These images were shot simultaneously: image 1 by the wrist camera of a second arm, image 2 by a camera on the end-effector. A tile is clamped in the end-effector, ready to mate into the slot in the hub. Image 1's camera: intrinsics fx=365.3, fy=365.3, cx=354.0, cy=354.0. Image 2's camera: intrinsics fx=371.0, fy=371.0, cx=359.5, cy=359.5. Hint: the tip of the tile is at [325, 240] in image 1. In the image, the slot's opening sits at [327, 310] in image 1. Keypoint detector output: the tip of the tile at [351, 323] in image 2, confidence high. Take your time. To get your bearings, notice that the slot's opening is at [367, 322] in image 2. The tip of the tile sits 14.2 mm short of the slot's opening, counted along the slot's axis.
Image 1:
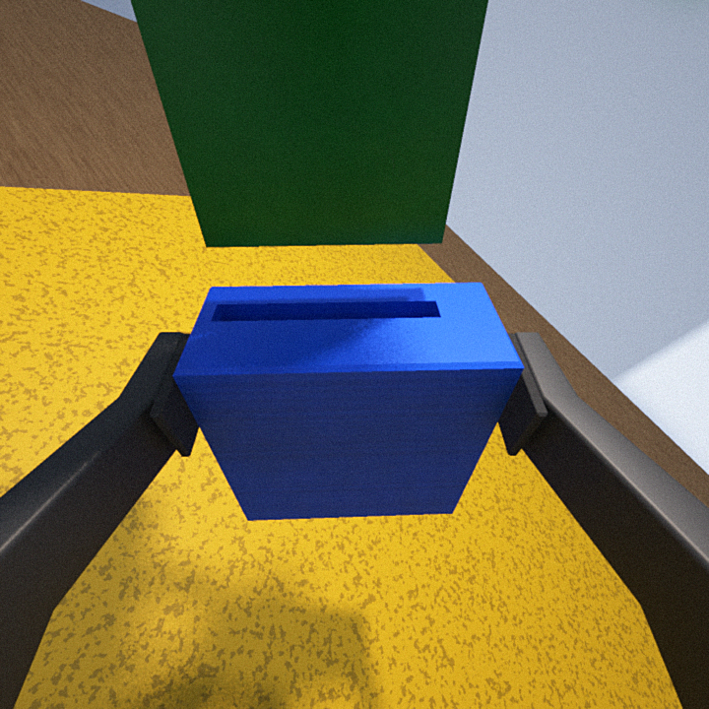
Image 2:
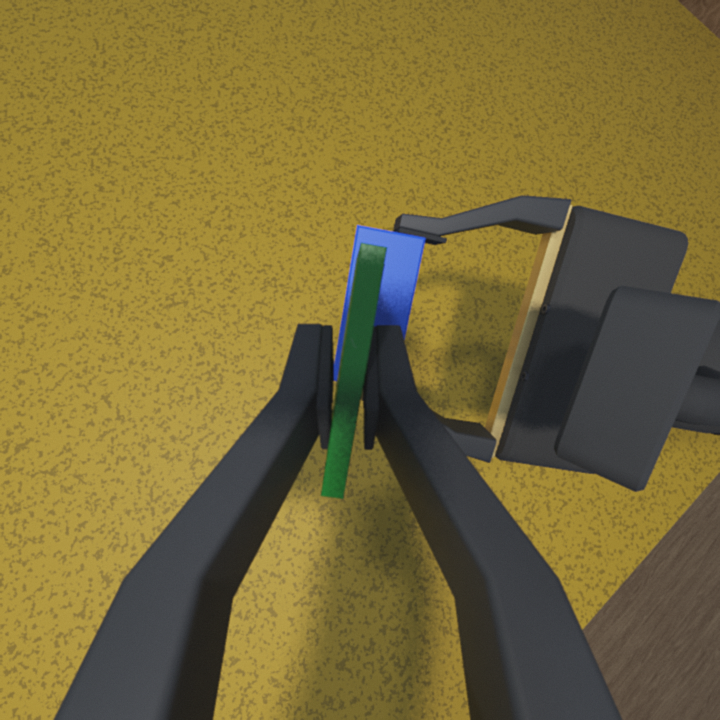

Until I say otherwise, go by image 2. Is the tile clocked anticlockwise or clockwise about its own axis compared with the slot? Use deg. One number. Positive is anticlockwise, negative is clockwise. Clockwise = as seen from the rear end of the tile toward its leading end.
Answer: 1
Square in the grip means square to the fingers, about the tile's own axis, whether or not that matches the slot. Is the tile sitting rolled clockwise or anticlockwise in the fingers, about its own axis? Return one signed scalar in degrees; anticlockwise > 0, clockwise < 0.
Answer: -8
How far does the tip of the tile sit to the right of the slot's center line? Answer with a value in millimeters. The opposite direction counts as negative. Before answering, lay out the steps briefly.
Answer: Leading end at [351, 323], slot at [367, 322]
Gap along the axis ≈ 14.2 mm
Pushed straight in, it lands at [351, 319]
Its miss has a component of 15.4 px to the left
Scale that way ≈ 2.17 px/mm
Offset = 15.4 / 2.17 = 7.1 mm
=> -7.1
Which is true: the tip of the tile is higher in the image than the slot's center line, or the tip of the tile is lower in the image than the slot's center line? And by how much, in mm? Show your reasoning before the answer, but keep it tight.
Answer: Leading end at [351, 323], slot at [367, 322]
Gap along the axis ≈ 14.2 mm
Pushed straight in, it lands at [351, 319]
Its miss has a component of 3.1 px toward the top of the picture
Scale that way ≈ 2.17 px/mm
Offset = 3.1 / 2.17 = 1.4 mm
=> higher, 1.4 mm
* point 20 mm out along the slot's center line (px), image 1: [322, 231]
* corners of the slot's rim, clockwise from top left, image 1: [217, 304], [435, 300], [441, 317], [210, 321]
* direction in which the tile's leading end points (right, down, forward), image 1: [-0.01, 0.71, 0.71]
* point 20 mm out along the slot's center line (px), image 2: [369, 328]
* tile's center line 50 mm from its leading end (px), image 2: [351, 345]
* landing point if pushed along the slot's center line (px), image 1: [328, 293]
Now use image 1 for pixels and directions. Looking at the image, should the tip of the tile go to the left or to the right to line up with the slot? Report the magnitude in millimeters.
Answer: left, 0.5 mm
